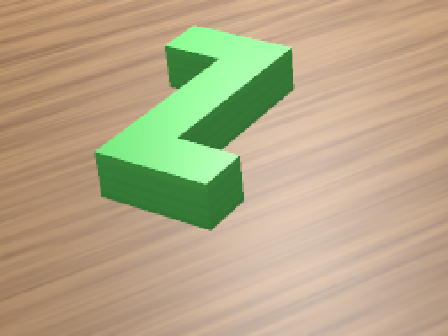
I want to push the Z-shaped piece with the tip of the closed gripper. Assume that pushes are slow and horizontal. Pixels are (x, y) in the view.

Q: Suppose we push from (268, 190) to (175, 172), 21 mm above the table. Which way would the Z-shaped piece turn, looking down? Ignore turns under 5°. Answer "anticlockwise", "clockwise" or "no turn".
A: clockwise
